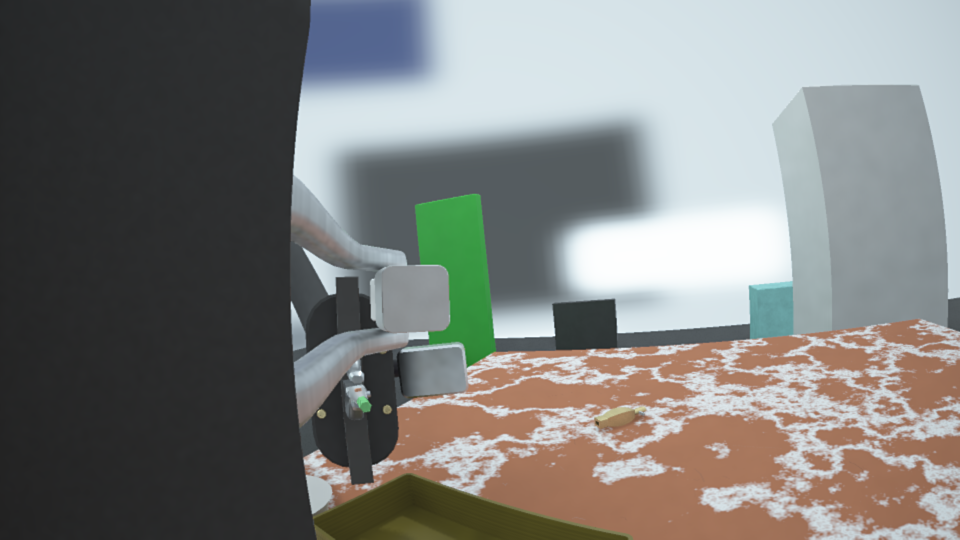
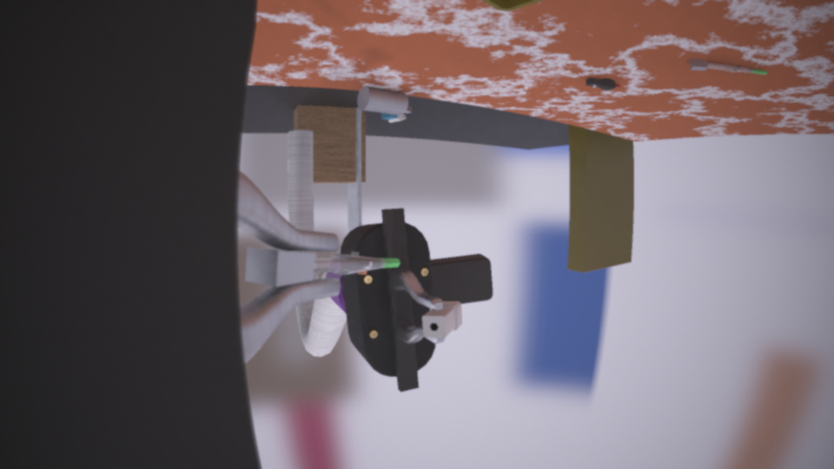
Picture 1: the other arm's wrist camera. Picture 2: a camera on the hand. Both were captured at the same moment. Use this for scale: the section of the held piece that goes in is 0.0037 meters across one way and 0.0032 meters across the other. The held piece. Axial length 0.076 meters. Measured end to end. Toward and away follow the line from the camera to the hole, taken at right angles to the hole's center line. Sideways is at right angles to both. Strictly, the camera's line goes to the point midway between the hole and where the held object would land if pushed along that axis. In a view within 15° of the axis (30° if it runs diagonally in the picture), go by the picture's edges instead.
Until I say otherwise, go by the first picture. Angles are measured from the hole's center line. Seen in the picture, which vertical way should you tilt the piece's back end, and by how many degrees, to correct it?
Up, 6°
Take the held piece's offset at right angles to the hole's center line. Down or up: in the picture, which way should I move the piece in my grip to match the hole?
up
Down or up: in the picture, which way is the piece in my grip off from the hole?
down
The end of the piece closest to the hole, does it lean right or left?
It leans left.
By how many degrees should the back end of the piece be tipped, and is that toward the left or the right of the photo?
4°, toward the left.
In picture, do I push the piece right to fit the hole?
Yes
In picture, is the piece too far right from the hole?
No
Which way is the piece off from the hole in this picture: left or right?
left
